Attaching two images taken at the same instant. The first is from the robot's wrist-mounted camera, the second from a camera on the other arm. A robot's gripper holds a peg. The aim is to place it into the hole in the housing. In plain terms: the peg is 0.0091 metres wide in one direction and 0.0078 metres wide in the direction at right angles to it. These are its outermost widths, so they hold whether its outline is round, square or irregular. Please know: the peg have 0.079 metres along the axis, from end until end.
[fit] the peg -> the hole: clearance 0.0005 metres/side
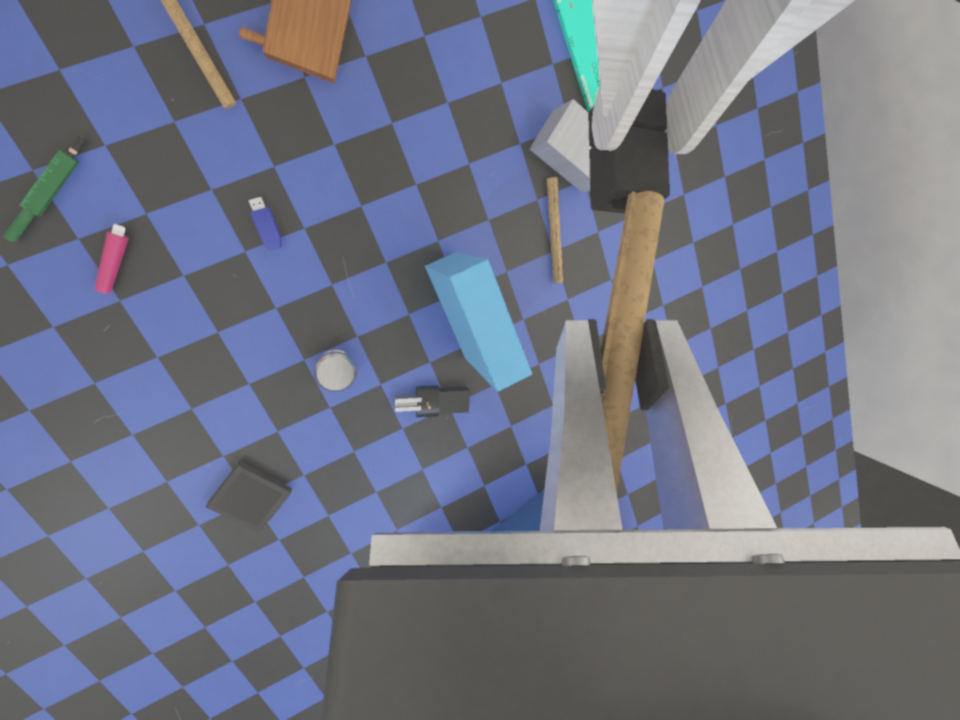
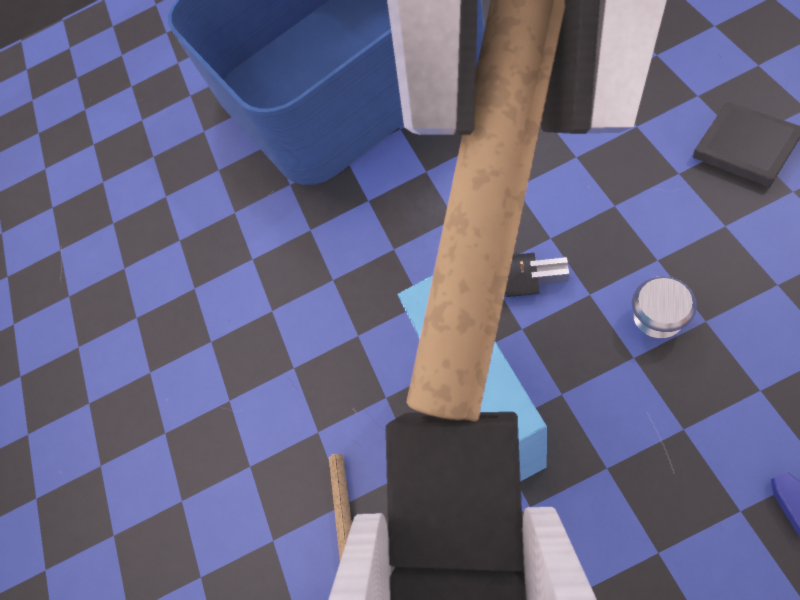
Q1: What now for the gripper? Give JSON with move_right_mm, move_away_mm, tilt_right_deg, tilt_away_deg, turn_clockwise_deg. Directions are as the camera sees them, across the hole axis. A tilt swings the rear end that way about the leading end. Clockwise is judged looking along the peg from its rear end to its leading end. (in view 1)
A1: {"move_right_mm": -4.8, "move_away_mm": 4.2, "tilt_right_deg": 10, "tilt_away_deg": 10, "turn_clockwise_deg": 1}
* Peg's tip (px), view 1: (648, 199)
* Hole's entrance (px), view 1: (629, 203)
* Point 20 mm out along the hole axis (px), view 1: (631, 275)
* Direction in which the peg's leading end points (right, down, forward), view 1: [0.22, -0.95, 0.20]
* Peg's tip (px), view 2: (436, 411)
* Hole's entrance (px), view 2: (454, 416)
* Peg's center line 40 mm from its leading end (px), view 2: (503, 94)
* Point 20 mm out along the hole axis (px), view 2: (449, 267)
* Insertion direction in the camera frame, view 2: [0.03, 1.00, -0.09]
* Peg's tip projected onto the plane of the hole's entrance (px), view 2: (437, 422)
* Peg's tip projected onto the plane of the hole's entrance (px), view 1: (648, 194)

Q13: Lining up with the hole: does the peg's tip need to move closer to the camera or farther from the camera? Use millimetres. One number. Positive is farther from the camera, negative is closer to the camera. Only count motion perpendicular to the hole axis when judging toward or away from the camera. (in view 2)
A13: 6

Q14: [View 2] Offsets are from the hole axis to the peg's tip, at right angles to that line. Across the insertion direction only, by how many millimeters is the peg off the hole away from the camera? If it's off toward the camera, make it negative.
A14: -6 mm
